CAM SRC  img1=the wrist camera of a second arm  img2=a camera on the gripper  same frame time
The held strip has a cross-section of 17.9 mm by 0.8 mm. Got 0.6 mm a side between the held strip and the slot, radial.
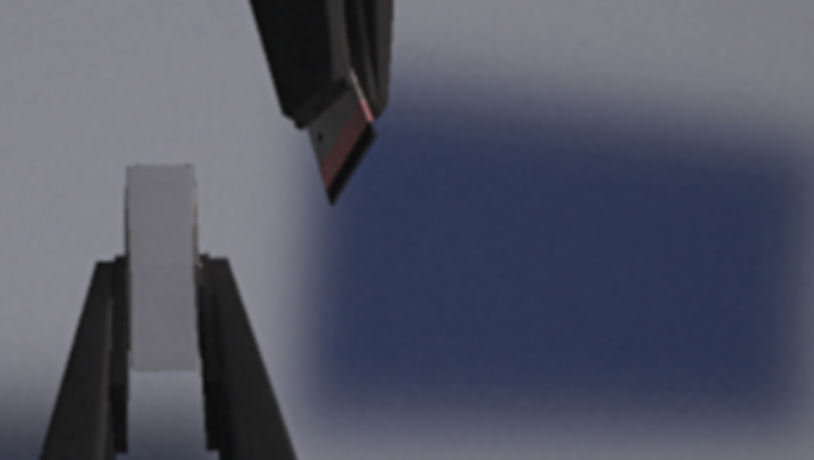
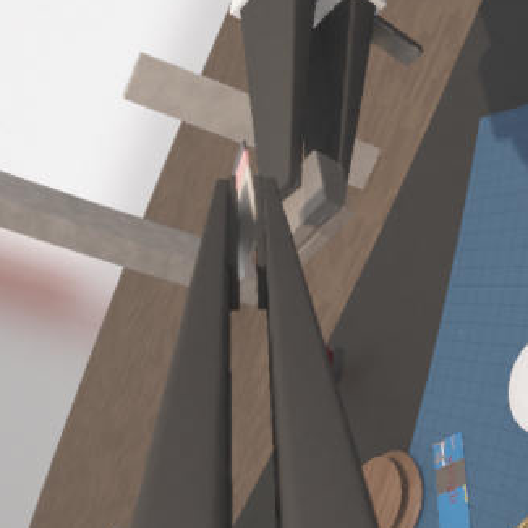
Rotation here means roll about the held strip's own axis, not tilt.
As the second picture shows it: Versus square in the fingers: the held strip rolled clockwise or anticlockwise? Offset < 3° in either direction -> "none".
Clockwise
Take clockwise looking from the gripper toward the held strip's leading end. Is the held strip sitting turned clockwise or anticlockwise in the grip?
Clockwise
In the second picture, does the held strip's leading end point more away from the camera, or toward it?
Away
